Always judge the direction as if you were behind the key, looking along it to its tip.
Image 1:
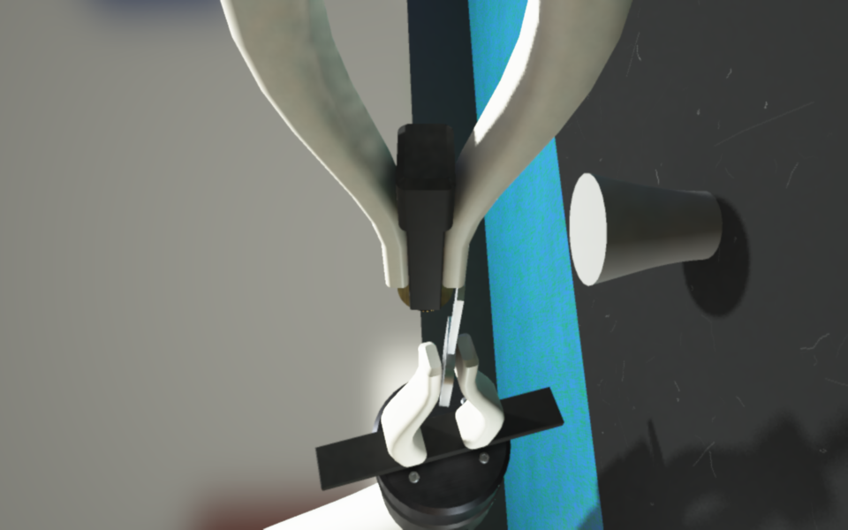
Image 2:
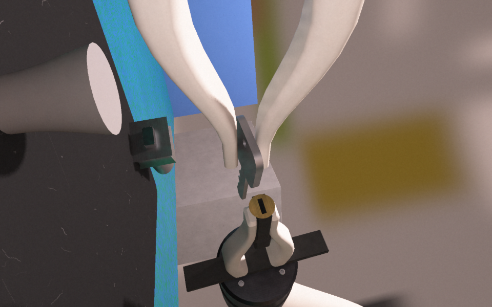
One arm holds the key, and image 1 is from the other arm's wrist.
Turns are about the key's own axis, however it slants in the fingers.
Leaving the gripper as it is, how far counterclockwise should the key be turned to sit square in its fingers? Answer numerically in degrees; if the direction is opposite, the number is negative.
-19.7
